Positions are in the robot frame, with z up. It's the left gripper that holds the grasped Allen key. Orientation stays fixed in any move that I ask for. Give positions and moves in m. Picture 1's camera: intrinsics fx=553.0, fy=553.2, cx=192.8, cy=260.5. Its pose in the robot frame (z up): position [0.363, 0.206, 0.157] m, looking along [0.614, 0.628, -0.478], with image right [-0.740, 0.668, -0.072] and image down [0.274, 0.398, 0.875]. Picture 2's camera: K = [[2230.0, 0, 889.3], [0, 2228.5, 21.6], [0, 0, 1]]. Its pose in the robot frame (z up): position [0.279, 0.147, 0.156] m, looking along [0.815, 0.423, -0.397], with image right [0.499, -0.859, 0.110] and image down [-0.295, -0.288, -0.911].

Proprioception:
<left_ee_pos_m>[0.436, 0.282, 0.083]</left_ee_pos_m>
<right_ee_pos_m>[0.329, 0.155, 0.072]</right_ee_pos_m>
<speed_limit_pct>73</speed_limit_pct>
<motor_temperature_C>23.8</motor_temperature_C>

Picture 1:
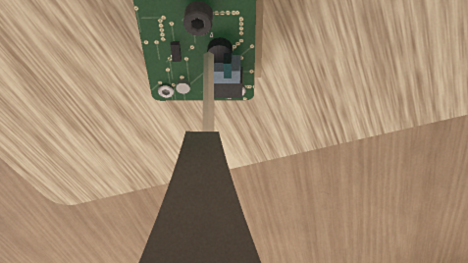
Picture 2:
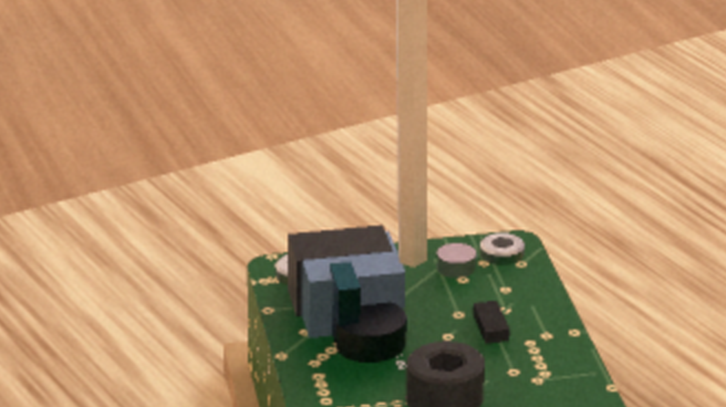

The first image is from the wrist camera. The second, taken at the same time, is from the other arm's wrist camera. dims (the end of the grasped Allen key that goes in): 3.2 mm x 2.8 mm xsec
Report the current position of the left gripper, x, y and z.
[0.436, 0.282, 0.083]
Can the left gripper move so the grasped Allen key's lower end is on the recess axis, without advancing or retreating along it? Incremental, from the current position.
[0.003, -0.002, 0.000]
